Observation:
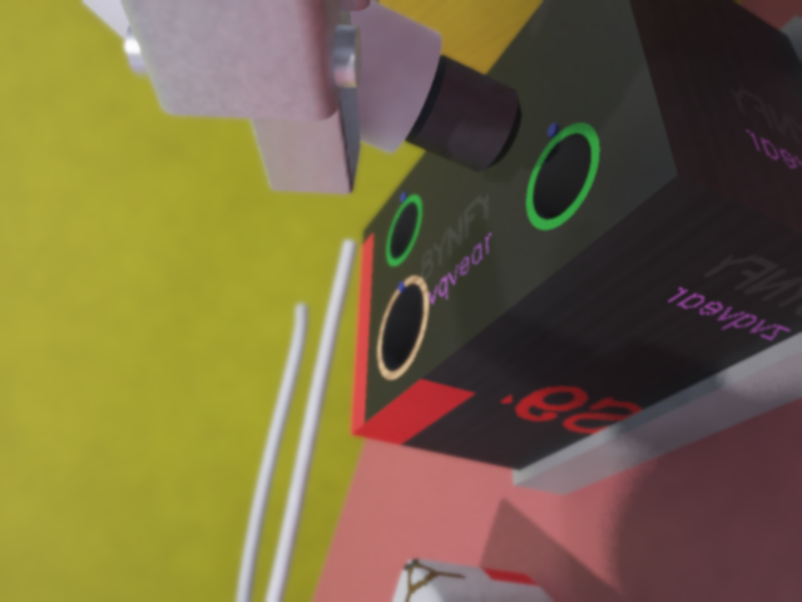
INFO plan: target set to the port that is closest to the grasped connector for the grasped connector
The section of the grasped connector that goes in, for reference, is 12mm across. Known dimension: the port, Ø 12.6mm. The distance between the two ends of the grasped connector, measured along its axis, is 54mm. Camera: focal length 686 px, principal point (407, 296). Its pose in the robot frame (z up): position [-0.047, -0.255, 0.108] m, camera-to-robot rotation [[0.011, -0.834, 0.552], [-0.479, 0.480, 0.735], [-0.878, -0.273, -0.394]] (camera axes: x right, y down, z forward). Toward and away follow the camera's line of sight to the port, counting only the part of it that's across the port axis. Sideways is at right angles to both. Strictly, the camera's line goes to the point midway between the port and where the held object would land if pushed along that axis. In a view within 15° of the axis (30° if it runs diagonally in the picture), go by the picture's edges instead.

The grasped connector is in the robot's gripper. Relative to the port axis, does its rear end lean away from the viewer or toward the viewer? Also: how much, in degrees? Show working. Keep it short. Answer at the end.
If it were straight, the grasped connector would be seen about 64° from end-on
It's seen about 69° from end-on
Its rear end leans 69 - 64 = 5° away from the viewer, so its tip points toward the viewer
Final answer: 5° away
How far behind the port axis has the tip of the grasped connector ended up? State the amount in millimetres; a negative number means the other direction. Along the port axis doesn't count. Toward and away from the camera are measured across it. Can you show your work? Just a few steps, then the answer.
Tip at (504, 135), port at (560, 176)
Gap along the axis ≈ 9.5 mm
Pushed straight in, it lands at (560, 160)
Its miss has a component of 7.6 px away from the viewer
Scale that way ≈ 3.73 px/mm
Offset = 7.6 / 3.73 = 2.0 mm
Final answer: +2.0
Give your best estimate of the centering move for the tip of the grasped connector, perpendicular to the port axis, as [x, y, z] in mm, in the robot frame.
[-2.9, 0.4, 0.0]
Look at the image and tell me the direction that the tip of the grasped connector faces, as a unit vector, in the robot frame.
[-0.07, -0.05, -1.00]
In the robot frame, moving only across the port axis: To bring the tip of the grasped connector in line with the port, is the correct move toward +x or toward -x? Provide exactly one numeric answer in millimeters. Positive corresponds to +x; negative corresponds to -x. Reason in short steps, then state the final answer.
Move toward the bottom of the picture ≈ 2.0 mm, along [-0.60, 0.80, 0.00]
Move away from the viewer ≈ -2.0 mm, along [0.80, 0.60, 0.00]
x: 2.0 × -0.6 + -2.0 × 0.8 = -2.8 mm
Final answer: -2.8
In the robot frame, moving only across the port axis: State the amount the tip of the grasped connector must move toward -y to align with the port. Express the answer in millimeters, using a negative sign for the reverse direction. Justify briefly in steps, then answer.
Move toward the bottom of the picture ≈ 2.0 mm, along [-0.60, 0.80, 0.00]
Move away from the viewer ≈ -2.0 mm, along [0.80, 0.60, 0.00]
y: 2.0 × 0.8 + -2.0 × 0.6 = 0.4 mm
Final answer: -0.4
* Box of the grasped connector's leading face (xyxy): [488, 105, 521, 164]
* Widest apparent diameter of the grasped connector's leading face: 64 px
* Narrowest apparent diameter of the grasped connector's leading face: 22 px
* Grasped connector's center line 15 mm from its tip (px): (404, 90)
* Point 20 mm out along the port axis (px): (436, 123)
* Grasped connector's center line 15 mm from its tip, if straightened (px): (407, 91)
